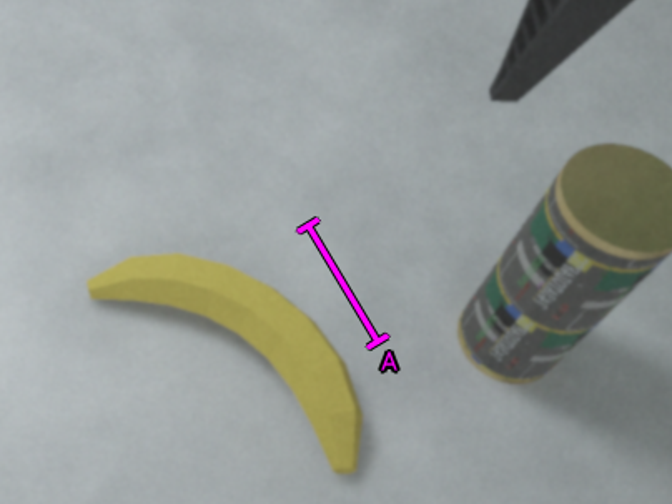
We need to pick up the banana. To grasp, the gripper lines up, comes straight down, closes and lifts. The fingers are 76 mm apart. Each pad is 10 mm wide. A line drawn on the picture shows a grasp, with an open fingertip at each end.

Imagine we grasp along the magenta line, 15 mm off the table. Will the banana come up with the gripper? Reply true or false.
false
